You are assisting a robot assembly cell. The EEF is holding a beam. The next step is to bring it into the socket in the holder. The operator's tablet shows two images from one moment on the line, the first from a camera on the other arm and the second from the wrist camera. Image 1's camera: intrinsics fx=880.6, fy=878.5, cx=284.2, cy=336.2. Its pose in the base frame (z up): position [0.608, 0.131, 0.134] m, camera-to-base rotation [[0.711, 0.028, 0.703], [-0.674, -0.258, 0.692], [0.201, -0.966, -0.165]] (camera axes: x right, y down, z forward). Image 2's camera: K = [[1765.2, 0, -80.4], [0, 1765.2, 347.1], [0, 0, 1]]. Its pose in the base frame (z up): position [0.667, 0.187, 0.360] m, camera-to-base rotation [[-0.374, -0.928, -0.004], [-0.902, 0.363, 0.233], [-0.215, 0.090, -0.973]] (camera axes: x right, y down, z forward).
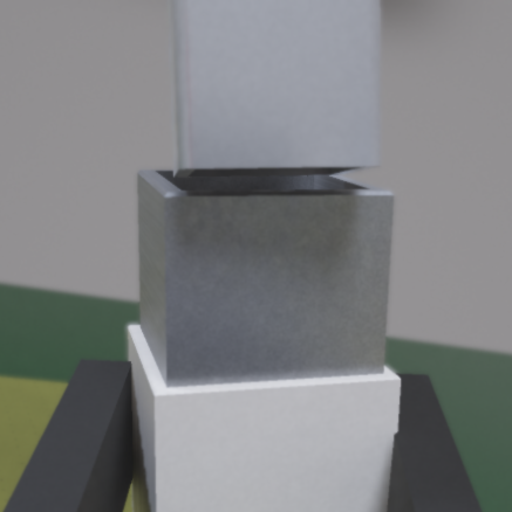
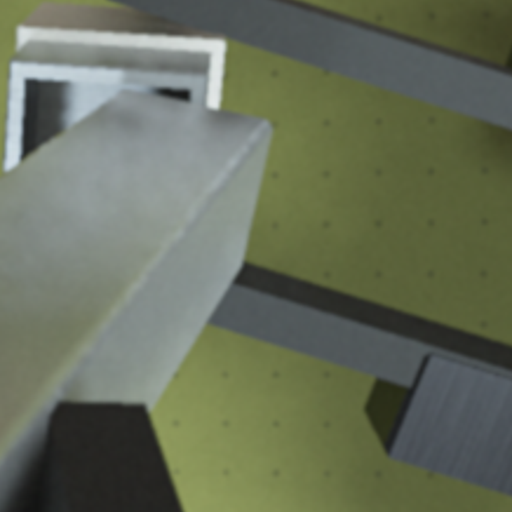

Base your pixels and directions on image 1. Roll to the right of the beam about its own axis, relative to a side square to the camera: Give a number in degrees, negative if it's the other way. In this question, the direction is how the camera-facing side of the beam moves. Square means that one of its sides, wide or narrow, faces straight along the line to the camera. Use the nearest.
8
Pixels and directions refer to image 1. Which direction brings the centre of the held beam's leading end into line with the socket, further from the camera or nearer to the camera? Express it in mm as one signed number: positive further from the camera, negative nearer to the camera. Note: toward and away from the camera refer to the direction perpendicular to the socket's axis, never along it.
10
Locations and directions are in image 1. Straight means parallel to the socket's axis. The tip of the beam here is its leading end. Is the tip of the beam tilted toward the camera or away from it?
toward
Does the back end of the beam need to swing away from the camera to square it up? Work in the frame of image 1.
No
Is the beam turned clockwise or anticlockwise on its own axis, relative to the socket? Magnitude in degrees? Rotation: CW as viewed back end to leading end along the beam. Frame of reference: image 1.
7° clockwise
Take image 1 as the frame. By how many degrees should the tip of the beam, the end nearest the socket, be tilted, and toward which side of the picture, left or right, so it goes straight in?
2° to the left
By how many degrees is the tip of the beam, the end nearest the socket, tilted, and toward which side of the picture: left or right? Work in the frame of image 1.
2° to the right
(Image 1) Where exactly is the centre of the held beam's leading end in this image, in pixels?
[269, 172]
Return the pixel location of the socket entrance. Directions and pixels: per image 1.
[255, 179]
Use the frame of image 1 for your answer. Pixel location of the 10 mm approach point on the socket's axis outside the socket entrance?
[256, 91]
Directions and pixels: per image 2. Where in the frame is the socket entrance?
[101, 165]
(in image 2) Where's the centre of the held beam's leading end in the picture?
[178, 181]
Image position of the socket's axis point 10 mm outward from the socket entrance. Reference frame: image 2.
[95, 181]
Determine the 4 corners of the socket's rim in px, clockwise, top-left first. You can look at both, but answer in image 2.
[24, 77], [191, 88], [177, 252], [14, 238]
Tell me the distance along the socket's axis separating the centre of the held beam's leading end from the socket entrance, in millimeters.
2
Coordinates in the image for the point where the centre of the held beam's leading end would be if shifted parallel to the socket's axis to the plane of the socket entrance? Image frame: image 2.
[178, 178]
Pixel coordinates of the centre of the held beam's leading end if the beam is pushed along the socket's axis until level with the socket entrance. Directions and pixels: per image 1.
[269, 189]
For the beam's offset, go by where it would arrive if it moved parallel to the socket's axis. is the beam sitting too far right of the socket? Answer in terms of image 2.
yes
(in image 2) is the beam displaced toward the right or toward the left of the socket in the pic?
toward the right
